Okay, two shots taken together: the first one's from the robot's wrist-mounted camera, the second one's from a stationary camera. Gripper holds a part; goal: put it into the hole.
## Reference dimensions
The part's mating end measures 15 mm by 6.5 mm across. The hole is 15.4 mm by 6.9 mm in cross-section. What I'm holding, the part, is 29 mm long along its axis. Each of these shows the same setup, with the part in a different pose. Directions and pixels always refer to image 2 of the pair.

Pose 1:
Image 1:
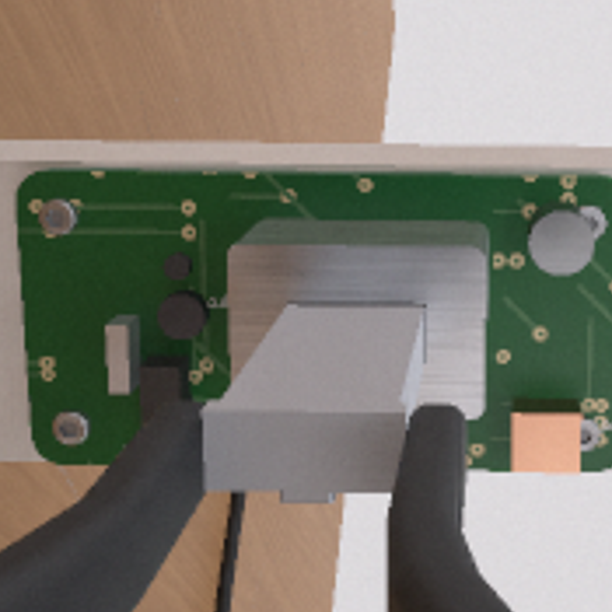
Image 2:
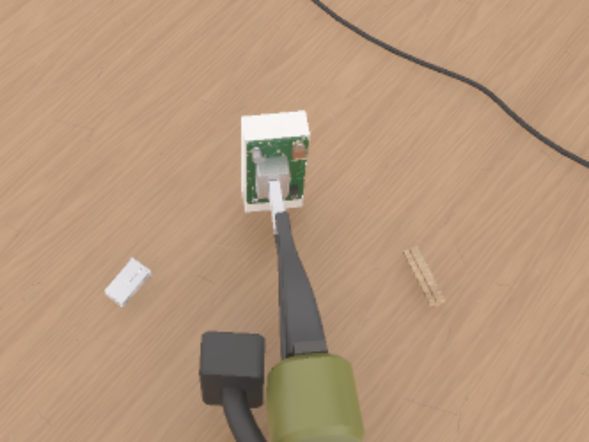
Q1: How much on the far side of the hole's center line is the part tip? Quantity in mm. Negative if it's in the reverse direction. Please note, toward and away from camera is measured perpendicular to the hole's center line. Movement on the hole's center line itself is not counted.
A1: 0.0
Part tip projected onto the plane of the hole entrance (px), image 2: (273, 186)
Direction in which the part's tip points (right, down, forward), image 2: [-0.08, -0.80, 0.59]

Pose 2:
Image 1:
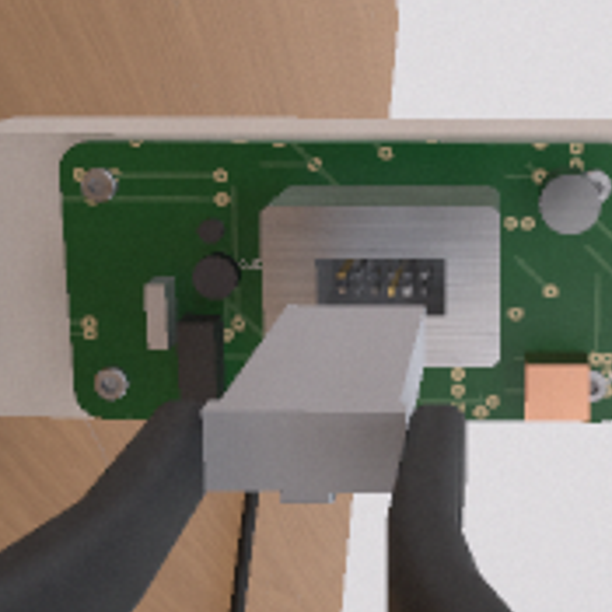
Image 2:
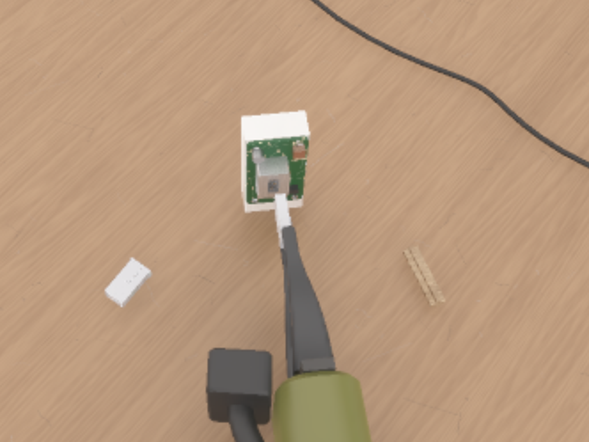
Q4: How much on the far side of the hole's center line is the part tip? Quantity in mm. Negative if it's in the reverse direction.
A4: 1.9
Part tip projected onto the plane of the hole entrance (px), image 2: (277, 187)
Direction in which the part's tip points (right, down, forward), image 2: [-0.08, -0.80, 0.59]

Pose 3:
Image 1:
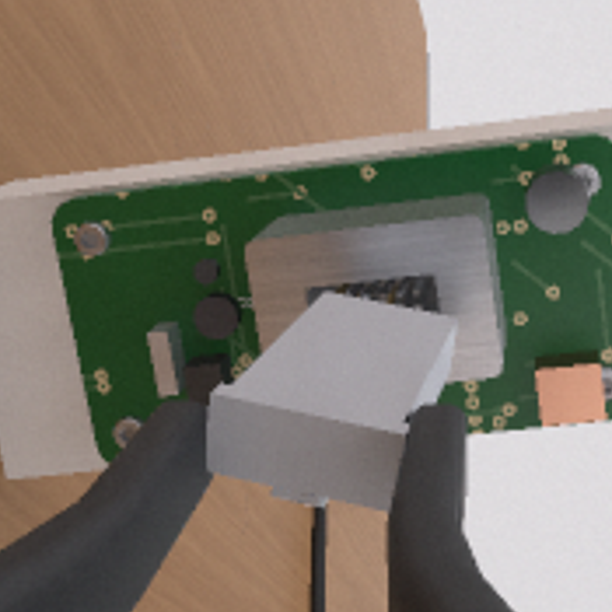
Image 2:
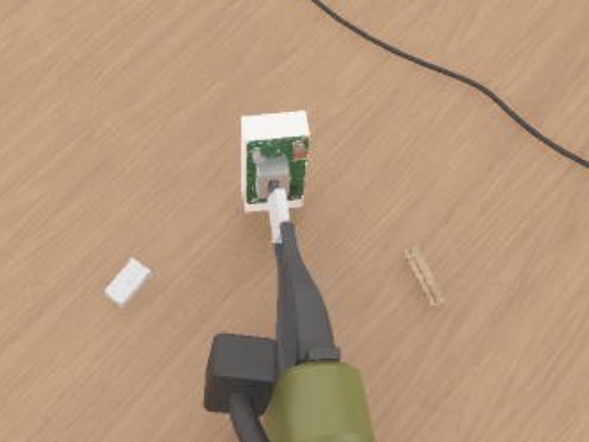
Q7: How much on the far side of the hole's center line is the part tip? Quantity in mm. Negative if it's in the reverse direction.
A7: -2.7
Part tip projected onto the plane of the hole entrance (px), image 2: (274, 184)
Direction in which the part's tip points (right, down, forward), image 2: [-0.08, -0.85, 0.52]
